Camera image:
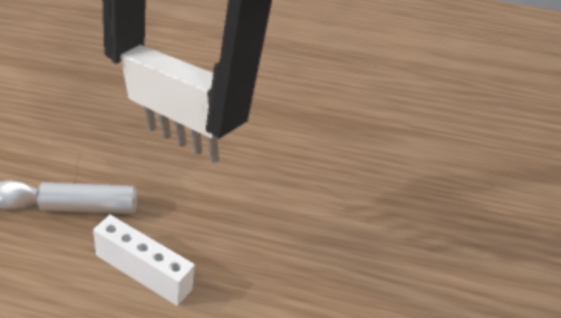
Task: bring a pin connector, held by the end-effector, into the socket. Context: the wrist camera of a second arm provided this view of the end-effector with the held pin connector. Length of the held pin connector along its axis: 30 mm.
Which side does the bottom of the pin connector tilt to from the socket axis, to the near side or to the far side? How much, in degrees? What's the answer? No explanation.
7° to the near side
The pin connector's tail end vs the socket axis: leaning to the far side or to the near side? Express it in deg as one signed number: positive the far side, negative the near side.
7
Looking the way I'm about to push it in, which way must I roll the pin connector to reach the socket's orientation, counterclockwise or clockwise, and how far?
Counterclockwise, 10°.
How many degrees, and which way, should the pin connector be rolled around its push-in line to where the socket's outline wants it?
10° counterclockwise.
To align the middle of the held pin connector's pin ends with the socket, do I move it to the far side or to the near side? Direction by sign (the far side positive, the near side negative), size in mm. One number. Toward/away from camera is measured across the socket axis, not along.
-12.3
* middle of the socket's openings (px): [142, 246]
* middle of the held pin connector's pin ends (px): [182, 143]
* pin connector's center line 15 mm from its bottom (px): [177, 106]
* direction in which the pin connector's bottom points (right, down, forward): [0.10, 0.72, 0.68]
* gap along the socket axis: 42.3 mm
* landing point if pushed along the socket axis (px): [178, 223]
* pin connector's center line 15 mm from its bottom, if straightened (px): [183, 109]
